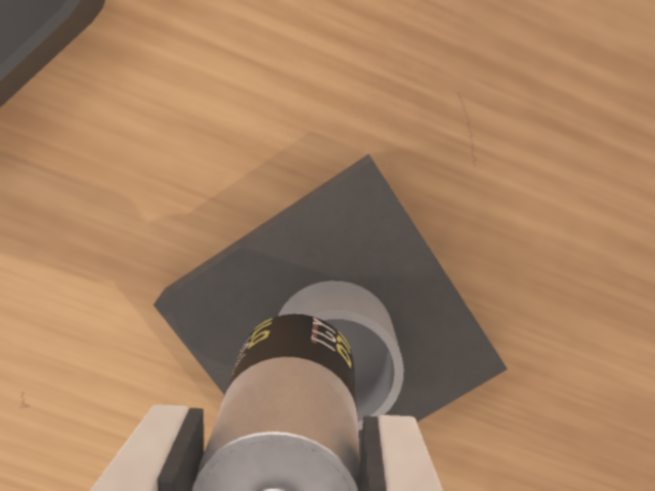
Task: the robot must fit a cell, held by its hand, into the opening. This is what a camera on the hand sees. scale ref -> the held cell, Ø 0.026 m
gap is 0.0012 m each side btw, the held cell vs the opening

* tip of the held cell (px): [296, 367]
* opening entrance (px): [335, 373]
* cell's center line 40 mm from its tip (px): [281, 472]
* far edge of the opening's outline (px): [334, 426]
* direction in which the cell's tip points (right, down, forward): [0.02, -0.25, 0.97]
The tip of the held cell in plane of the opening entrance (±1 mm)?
no
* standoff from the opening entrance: 9.3 mm
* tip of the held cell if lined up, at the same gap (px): [336, 392]
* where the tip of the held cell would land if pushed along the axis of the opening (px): [297, 350]
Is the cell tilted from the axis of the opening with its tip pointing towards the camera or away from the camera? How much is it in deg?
away, 1.2°
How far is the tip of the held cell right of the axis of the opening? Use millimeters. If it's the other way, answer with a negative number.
-9.2
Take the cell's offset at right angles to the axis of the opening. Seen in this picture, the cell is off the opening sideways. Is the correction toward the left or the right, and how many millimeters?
Toward the right, 9.2 mm
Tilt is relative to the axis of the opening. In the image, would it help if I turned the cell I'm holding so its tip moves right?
No
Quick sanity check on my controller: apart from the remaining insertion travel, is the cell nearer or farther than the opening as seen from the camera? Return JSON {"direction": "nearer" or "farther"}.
{"direction": "nearer"}
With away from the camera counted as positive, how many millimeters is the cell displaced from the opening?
-6.2 mm
